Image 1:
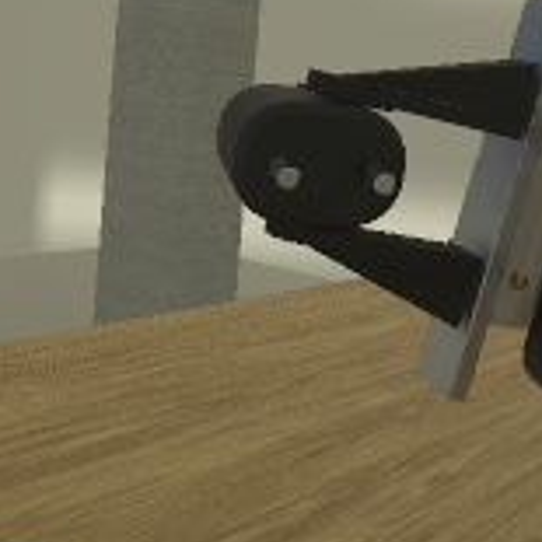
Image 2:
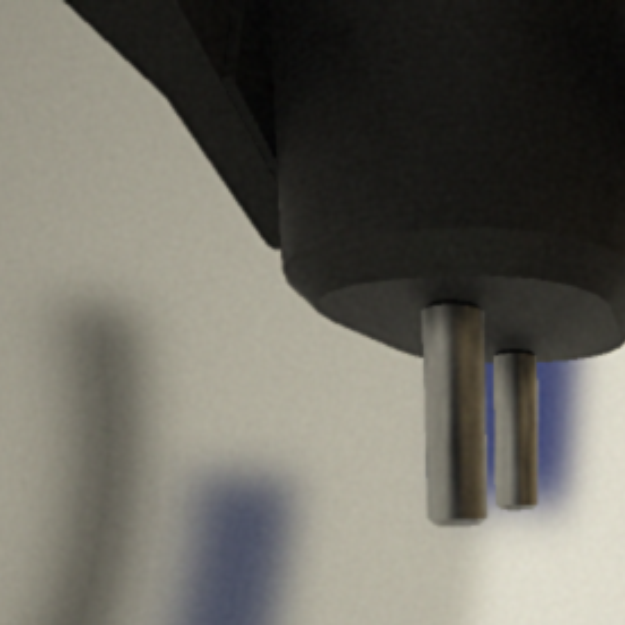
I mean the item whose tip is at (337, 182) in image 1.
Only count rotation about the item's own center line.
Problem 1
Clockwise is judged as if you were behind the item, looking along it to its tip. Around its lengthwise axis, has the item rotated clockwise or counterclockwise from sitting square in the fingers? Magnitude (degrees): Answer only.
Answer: 10 deg clockwise
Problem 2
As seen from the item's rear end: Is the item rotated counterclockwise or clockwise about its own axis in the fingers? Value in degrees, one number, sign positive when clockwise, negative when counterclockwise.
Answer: +10
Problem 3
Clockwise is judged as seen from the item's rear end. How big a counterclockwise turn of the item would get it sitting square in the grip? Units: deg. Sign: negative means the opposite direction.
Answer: +10
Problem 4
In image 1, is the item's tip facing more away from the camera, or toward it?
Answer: Toward
